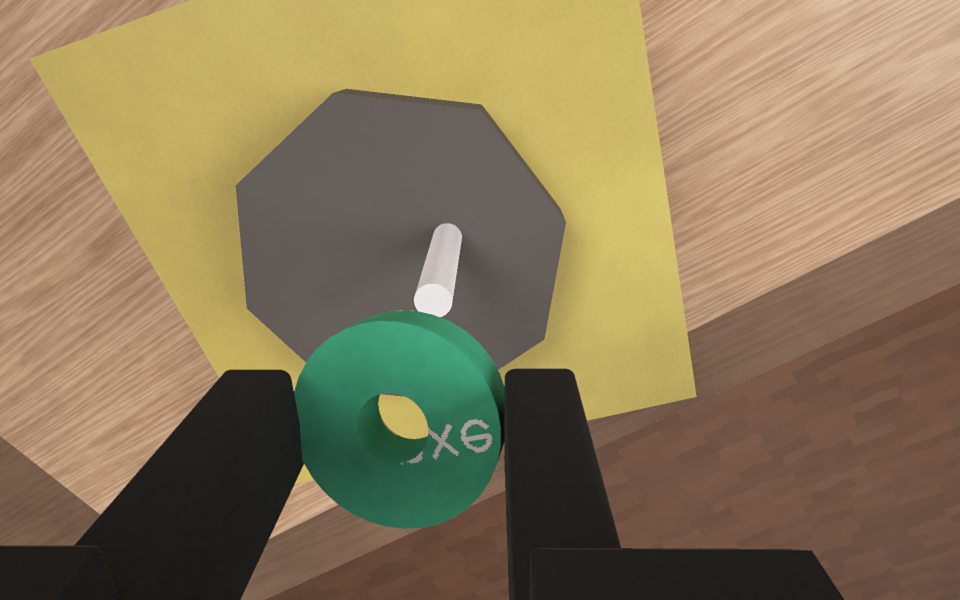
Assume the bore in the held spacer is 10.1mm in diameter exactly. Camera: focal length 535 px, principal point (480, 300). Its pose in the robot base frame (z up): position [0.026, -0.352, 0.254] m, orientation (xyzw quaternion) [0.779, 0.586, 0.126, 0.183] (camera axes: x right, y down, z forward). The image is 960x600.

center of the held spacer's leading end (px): (410, 407)
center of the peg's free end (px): (433, 301)
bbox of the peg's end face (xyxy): [414, 283, 452, 318]
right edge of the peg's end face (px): (451, 305)
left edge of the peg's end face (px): (414, 297)
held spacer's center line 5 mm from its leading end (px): (399, 420)
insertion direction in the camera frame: [0.02, -0.43, 0.90]
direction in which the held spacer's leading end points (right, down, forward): [0.19, -0.17, 0.97]
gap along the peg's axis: 33.0 mm
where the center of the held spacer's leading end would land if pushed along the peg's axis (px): (432, 308)
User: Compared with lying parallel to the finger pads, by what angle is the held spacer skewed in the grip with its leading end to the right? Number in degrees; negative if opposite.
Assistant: 9
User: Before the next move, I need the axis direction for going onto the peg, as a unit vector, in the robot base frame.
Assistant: [0.00, 0.00, -1.00]
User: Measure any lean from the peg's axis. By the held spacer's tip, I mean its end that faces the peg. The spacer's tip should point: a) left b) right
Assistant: a
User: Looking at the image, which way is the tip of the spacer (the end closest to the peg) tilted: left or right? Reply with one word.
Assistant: right
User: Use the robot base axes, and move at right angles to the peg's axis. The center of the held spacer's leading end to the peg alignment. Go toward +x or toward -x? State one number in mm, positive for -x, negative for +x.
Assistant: 1.6
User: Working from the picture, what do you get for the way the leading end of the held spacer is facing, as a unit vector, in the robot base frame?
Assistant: [0.30, 0.09, -0.95]
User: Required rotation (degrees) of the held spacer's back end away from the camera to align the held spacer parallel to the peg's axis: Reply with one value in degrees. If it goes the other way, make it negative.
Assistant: 13
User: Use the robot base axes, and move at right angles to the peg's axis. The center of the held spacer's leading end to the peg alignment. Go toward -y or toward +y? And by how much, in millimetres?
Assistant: +y, 0.7 mm
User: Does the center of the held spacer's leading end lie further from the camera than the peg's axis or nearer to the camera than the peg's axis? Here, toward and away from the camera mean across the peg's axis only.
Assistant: further
